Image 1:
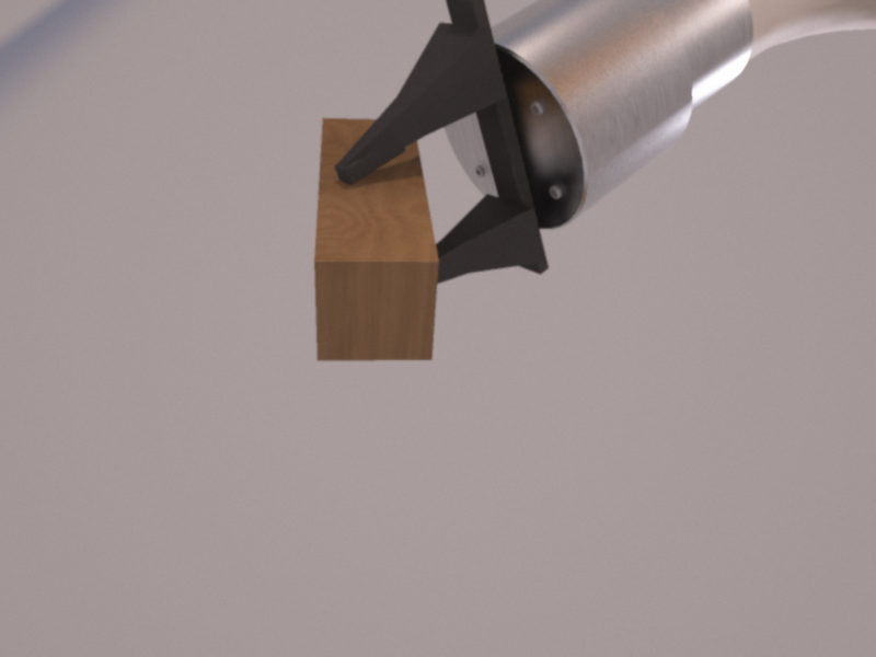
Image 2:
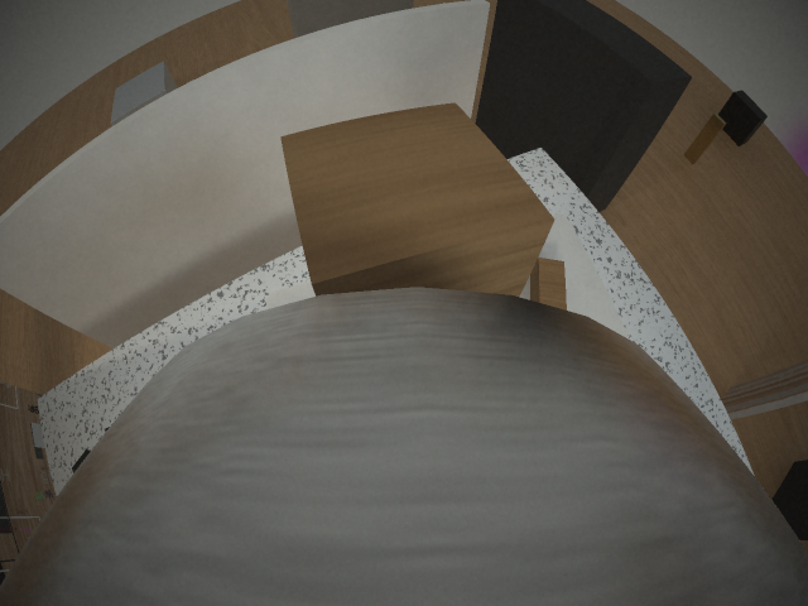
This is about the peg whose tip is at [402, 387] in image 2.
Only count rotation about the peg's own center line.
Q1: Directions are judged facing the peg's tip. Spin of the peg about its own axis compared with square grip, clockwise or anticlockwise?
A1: Clockwise
